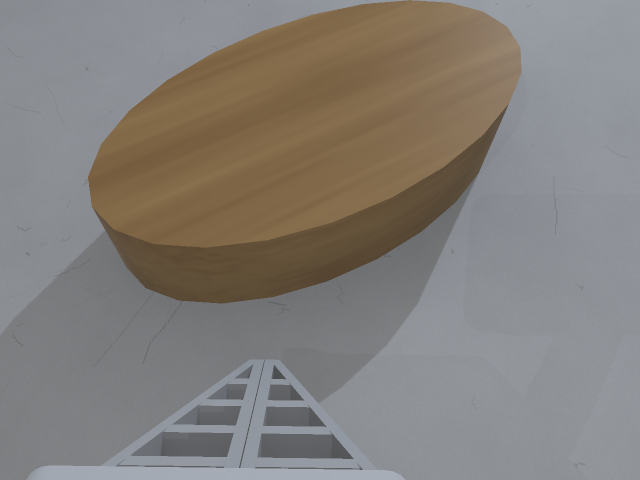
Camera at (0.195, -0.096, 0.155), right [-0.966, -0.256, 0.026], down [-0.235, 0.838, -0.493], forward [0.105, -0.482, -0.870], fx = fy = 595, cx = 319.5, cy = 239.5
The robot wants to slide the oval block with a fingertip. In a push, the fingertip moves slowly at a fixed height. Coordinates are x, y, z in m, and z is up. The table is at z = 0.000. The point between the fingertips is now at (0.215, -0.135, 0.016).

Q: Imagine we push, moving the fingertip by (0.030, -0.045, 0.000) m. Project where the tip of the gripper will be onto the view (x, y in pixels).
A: (212, 192)

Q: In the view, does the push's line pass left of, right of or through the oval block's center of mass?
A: Left of it

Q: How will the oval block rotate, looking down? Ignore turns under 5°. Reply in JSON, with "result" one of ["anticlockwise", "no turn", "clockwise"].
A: {"result": "clockwise"}

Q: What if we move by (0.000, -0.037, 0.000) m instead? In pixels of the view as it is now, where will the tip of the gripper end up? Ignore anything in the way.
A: (306, 241)

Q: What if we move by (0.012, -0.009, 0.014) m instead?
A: (223, 301)

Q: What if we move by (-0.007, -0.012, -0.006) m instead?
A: (305, 341)

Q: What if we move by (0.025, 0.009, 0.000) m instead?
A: (151, 380)

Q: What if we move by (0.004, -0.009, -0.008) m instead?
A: (261, 342)

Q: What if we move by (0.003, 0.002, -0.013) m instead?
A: (255, 391)
